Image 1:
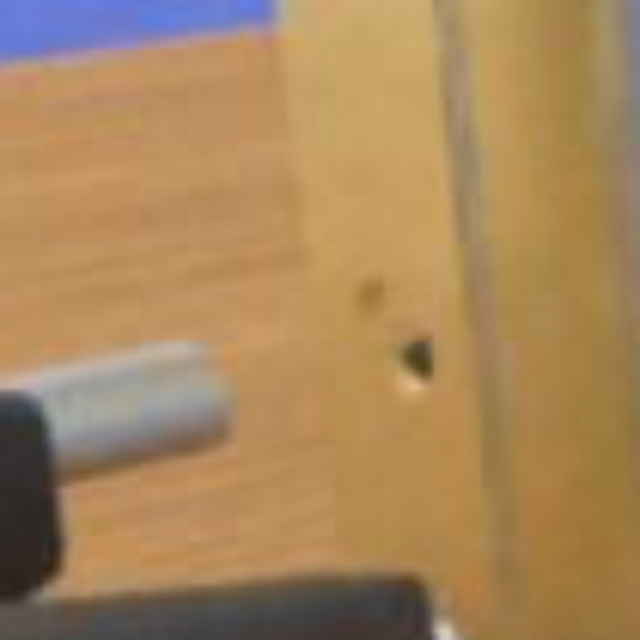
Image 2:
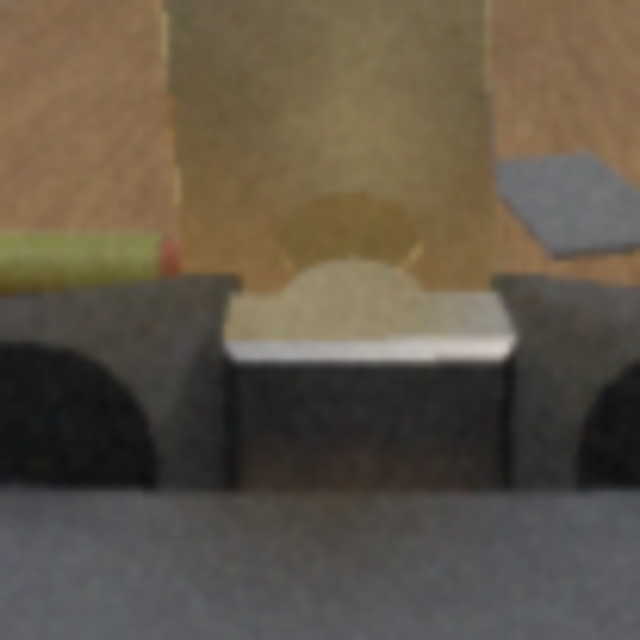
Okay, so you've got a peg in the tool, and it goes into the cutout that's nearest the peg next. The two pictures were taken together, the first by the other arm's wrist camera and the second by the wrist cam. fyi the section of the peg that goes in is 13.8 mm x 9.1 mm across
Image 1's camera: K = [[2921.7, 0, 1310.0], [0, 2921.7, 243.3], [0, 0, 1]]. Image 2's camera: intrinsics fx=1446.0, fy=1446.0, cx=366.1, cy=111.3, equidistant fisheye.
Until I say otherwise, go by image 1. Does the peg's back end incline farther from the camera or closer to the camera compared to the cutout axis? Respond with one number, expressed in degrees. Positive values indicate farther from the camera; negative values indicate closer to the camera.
-3
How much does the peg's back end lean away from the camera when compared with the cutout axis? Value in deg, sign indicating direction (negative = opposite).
-3
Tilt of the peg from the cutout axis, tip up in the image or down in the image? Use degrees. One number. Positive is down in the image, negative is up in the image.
1
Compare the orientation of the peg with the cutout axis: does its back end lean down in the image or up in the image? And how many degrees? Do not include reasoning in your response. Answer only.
1° up
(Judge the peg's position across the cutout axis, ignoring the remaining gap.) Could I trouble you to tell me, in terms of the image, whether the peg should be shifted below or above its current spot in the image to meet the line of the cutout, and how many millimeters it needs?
Above, 1.0 mm
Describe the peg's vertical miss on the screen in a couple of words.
Too far down
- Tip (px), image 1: [196, 395]
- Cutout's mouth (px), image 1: [394, 335]
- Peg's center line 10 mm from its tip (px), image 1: [82, 421]
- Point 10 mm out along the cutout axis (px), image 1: [288, 361]
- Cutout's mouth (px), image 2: [349, 240]
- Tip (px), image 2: [353, 306]
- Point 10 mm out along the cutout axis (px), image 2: [348, 269]
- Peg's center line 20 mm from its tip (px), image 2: [360, 381]
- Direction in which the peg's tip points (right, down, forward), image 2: [-0.04, -0.17, 0.99]
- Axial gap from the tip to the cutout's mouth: 18.6 mm
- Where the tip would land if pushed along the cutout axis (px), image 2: [354, 248]
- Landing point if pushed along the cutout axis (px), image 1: [397, 345]
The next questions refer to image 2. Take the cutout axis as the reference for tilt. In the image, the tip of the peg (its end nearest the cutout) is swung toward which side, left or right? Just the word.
left
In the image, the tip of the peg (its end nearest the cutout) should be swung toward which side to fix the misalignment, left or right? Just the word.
right
